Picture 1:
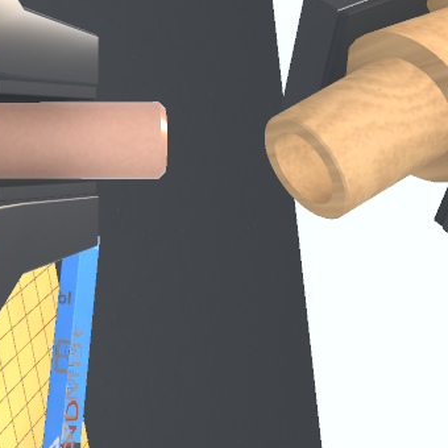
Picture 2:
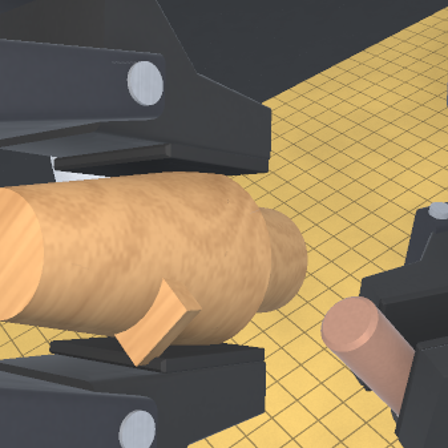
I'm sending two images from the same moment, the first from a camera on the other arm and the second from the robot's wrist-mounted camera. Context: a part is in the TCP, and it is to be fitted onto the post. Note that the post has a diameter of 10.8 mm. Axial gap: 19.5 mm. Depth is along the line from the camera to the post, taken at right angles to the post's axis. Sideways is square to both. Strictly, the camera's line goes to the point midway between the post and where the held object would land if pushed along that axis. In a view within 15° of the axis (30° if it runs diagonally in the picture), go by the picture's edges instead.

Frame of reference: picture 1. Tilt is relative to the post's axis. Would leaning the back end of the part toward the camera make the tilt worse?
No
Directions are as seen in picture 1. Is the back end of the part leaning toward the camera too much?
No
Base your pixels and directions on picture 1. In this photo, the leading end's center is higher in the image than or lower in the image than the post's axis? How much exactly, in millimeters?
4 mm lower
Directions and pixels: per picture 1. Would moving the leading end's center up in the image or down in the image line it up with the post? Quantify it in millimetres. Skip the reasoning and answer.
4 mm up
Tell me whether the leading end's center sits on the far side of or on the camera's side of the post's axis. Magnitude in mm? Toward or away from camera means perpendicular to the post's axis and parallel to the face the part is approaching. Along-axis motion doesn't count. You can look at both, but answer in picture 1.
4 mm to the far side
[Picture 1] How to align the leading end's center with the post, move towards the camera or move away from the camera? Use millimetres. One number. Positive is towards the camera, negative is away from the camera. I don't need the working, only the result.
4
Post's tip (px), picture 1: [164, 140]
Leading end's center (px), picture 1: [302, 168]
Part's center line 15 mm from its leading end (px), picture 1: [384, 120]
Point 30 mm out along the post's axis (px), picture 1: [390, 140]
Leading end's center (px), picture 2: [261, 260]
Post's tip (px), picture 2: [346, 321]
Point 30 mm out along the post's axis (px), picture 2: [251, 221]
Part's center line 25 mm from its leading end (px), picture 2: [166, 257]
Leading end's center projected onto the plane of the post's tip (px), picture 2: [320, 319]
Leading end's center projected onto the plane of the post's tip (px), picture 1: [162, 167]
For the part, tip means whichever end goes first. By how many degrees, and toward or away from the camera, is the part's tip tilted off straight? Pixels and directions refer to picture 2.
26 degrees, away from the camera.
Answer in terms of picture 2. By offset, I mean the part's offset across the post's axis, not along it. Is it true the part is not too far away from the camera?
No
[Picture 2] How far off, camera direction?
4 mm too far from the camera.
